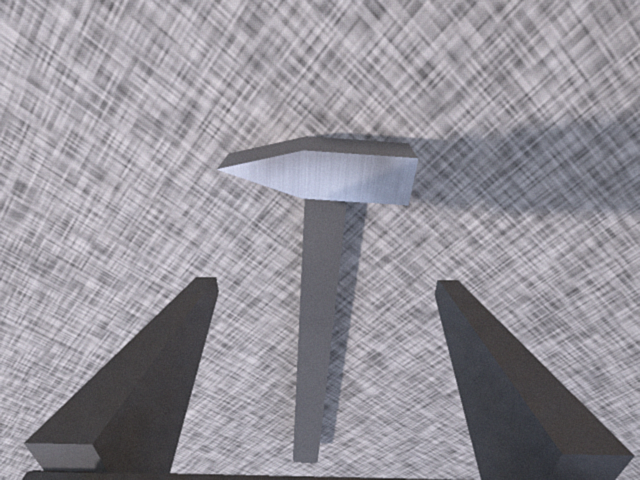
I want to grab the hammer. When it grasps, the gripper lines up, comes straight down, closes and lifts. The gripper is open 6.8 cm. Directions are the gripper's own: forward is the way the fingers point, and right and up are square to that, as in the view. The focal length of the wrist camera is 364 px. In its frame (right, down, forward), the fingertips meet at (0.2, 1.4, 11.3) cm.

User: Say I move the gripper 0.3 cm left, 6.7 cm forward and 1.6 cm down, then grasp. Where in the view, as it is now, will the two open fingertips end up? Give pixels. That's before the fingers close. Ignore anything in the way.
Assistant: (251, 224) and (390, 225)

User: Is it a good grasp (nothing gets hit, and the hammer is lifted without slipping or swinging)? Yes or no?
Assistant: Yes
